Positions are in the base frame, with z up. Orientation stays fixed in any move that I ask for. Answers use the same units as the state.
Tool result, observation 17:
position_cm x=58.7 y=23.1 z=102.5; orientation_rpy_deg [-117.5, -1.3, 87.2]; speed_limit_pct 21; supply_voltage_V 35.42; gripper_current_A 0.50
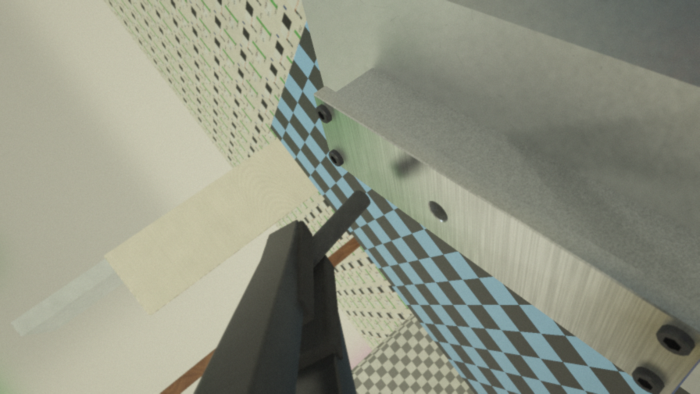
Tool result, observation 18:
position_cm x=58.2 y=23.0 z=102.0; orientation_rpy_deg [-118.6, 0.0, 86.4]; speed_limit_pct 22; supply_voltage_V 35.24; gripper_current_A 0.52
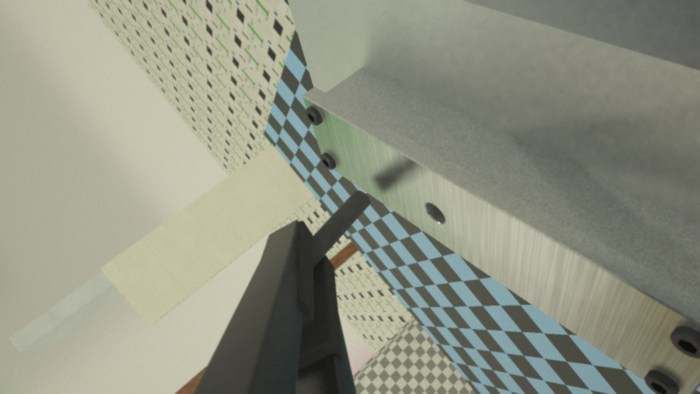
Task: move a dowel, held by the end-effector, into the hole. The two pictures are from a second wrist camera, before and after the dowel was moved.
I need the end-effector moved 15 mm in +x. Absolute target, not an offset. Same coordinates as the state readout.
x=59.7 y=23.0 z=102.0
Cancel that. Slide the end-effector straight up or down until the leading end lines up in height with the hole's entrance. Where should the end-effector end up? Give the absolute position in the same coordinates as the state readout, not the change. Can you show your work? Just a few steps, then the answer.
Now at x=58.2 y=23.0 z=102.0
Move by x=0.0 y=0.0 z=-0.4
x: 58.2 + 0.0 = 58.2
y: 23.0 + 0.0 = 23.0
z: 102.0 - 0.4 = 101.6
=> x=58.2 y=23.0 z=101.6
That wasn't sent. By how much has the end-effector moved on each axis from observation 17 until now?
x=-0.5 y=-0.1 z=-0.5
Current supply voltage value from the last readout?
35.24 V
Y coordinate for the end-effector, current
23.0 cm
